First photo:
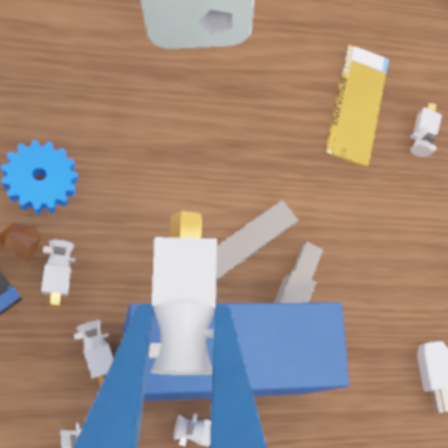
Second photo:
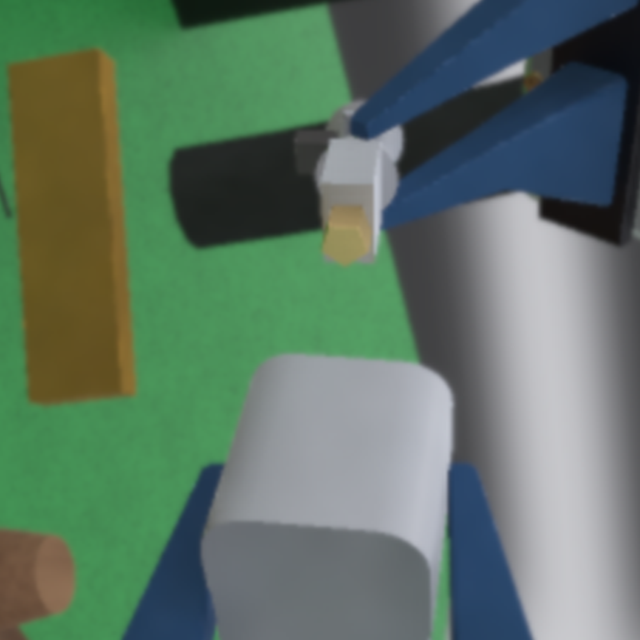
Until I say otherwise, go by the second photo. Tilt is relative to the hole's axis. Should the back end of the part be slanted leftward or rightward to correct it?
It should be slanted rightward.
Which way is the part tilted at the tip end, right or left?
Right
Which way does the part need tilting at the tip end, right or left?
Left
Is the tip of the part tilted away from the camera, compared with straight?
No
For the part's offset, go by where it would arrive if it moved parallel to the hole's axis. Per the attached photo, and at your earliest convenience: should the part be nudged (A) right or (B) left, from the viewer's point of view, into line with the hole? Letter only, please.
A
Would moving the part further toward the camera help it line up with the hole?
Yes
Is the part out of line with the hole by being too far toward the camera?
No
